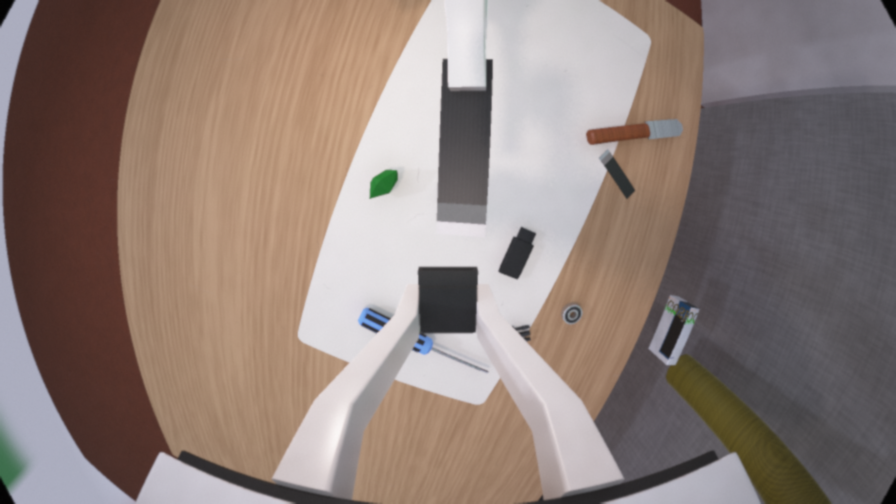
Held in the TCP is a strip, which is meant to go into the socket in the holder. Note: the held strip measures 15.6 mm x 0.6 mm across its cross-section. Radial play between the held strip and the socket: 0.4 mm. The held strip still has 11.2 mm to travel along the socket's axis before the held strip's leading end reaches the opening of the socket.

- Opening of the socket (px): (447, 268)
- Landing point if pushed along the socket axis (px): (460, 268)
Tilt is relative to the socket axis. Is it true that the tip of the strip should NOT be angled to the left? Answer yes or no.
yes
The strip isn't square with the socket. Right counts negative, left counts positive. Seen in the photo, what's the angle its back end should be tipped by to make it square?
2°
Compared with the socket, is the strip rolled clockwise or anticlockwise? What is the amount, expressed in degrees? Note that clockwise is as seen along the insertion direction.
Clockwise, 9°
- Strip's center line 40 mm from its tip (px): (465, 107)
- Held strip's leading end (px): (460, 235)
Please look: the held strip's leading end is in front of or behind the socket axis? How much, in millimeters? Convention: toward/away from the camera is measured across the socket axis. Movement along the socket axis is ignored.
0 mm
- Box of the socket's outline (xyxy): [422, 267, 473, 269]
